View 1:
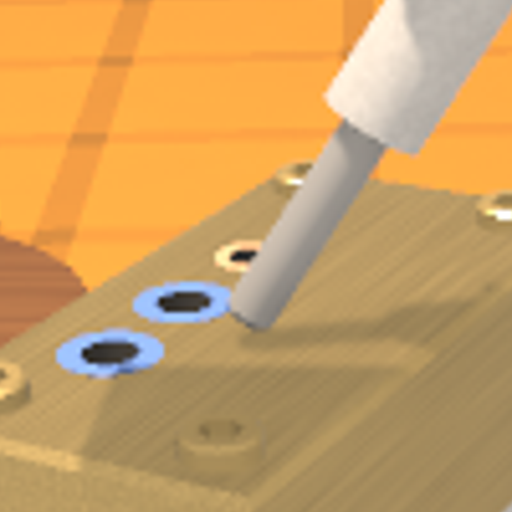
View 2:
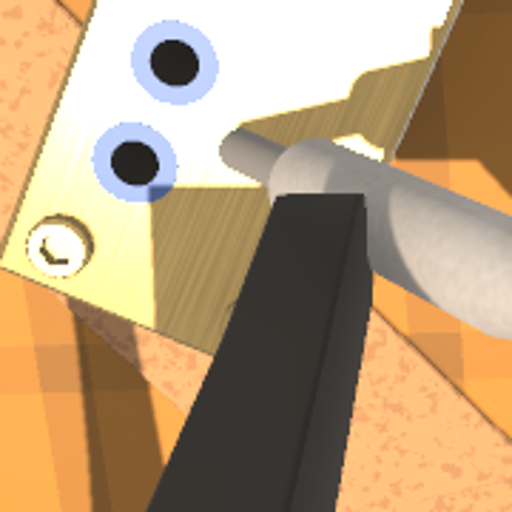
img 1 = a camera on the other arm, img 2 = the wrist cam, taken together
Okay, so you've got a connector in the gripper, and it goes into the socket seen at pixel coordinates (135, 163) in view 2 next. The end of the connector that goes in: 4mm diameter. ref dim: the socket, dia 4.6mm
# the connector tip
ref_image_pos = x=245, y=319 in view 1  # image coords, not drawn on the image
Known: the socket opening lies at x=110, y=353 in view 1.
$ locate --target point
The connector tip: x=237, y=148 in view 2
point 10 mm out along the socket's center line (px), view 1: x=101, y=230
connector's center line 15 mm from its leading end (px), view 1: x=350, y=157
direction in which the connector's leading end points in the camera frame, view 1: [-0.50, 0.81, 0.30]
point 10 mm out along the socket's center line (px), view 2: x=104, y=198
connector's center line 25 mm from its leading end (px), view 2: x=348, y=201
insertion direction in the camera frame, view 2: [0.00, -0.34, 0.94]
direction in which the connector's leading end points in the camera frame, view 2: [-0.55, -0.20, 0.81]
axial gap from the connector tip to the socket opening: 1.9 mm
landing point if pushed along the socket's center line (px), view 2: x=241, y=142
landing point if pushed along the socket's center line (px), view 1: x=246, y=341
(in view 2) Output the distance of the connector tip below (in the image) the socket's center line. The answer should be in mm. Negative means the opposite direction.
-2.1
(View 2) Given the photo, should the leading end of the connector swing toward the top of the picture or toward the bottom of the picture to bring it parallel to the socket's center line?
up
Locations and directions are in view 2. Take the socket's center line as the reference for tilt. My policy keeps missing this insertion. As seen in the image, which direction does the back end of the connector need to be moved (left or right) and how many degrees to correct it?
Left, 33 degrees
